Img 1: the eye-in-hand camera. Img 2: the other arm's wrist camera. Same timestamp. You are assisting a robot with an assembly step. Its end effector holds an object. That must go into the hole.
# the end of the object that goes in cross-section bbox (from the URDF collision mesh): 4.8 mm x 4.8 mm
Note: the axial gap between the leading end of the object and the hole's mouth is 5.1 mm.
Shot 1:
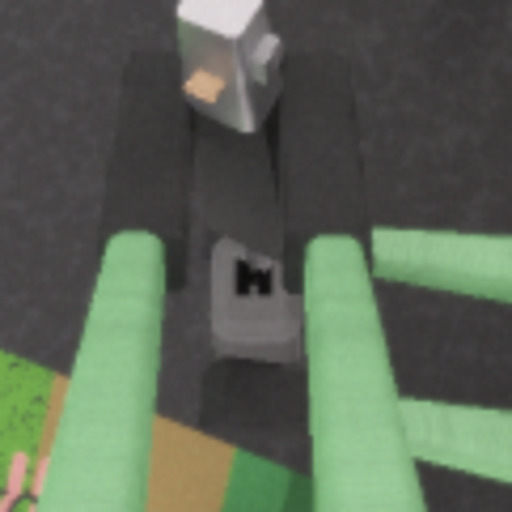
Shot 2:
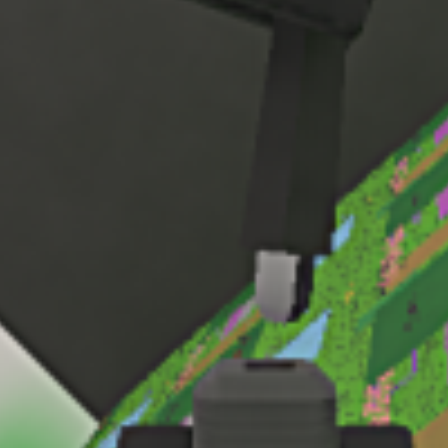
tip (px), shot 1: [260, 256]
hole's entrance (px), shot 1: [254, 276]
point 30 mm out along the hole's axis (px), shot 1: [251, 196]
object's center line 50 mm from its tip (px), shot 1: [227, 52]
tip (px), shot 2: [280, 321]
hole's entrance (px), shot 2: [270, 365]
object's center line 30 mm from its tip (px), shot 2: [308, 58]
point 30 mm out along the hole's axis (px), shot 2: [270, 100]
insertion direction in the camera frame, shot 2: [0.00, 1.00, 0.01]
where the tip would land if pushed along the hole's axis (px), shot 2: [280, 367]
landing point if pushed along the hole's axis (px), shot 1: [260, 268]

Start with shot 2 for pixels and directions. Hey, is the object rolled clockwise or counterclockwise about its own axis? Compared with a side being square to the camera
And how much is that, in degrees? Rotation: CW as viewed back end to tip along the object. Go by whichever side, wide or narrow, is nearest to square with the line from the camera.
Hard to tell from this view: somewhere between 68° clockwise and 19° clockwise. I'd look again from closer, or from another side.

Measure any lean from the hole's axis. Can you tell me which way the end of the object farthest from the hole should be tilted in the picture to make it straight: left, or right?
Left

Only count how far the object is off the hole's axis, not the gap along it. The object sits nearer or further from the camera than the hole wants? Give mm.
Nearer, 1.0 mm.

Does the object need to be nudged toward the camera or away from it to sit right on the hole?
Away from it

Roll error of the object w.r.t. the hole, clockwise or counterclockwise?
clockwise

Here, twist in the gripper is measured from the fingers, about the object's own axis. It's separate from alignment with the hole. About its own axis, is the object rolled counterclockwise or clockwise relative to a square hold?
clockwise

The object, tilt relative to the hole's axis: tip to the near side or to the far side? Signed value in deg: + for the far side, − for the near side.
-4
